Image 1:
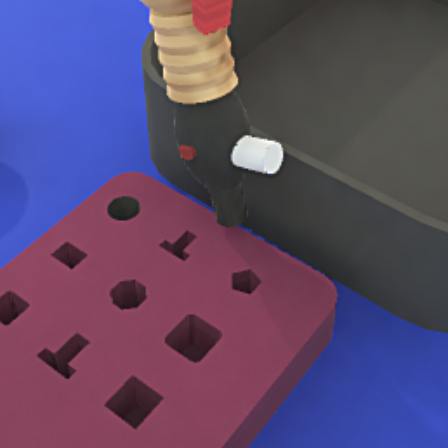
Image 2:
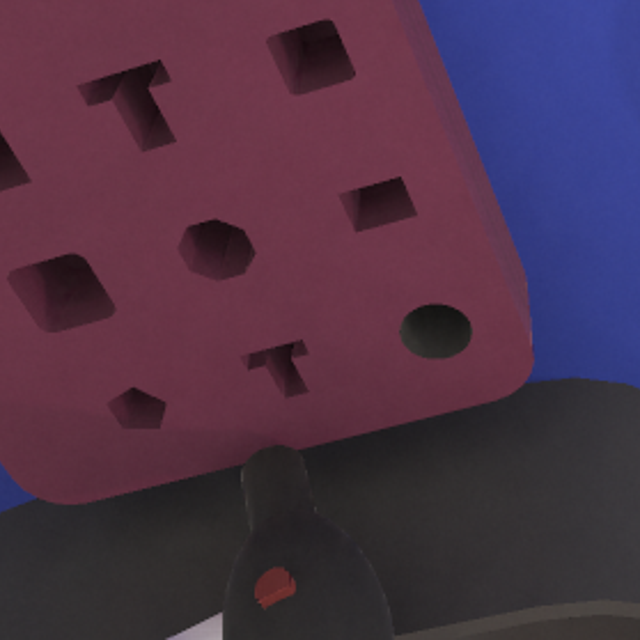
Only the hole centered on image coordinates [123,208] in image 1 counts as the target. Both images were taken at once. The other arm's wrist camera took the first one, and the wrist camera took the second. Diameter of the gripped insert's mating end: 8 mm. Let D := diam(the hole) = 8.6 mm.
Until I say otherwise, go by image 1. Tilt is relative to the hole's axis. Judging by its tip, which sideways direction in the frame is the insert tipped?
Right
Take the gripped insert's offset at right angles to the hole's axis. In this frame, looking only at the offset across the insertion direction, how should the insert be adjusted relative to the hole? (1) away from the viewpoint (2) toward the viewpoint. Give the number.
1
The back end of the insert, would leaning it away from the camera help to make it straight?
No
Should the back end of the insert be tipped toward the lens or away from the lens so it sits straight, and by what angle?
Toward the lens, 14°
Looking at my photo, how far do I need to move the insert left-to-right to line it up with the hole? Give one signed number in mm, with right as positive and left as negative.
-27.3 mm
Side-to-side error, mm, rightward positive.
27.3 mm
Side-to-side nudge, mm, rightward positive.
-27.3 mm
